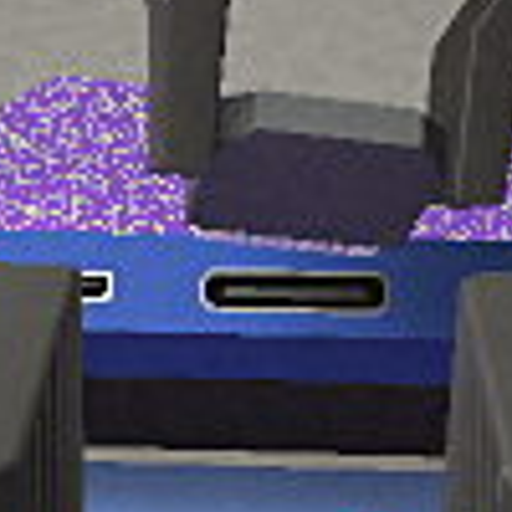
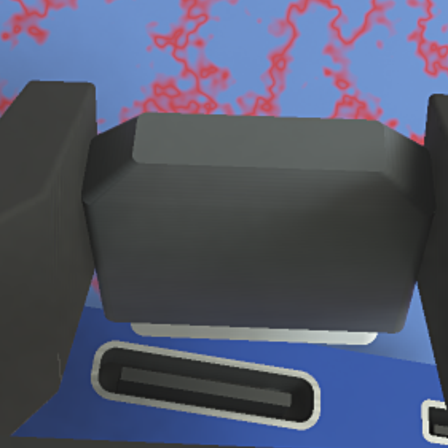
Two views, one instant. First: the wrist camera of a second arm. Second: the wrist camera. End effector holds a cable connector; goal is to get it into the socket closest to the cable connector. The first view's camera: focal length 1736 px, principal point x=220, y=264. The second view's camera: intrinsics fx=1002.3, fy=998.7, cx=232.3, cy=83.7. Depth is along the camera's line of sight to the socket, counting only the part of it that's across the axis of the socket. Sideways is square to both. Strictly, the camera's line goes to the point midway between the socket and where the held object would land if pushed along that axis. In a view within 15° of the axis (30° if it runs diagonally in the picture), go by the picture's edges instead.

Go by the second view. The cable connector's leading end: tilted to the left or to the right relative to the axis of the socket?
Right
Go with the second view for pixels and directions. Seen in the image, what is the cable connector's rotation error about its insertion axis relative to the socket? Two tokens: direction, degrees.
anticlockwise 1.7
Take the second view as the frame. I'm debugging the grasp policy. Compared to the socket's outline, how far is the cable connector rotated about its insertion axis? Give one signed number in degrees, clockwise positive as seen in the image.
-1.7°
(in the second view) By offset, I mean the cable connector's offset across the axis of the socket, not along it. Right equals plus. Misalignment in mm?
0.9 mm
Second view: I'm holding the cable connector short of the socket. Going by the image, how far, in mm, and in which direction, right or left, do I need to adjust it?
0.9 mm, left
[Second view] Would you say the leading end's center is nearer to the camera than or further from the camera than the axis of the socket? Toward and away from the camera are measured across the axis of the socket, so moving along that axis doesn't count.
Further
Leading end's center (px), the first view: x=286, y=231
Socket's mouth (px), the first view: x=294, y=291
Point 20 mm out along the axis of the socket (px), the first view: x=294, y=236
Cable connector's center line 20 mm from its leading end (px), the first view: x=311, y=177
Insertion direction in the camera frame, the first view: [0.04, 0.51, 0.86]
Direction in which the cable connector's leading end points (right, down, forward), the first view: [-0.18, 0.44, 0.88]
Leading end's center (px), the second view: x=253, y=318
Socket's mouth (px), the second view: x=208, y=385
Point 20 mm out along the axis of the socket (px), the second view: x=236, y=335
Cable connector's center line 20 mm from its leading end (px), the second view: x=256, y=239
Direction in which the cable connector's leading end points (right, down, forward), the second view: [0.00, 0.66, 0.75]
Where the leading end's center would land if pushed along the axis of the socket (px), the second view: x=218, y=378
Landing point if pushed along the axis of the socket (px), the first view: x=286, y=297
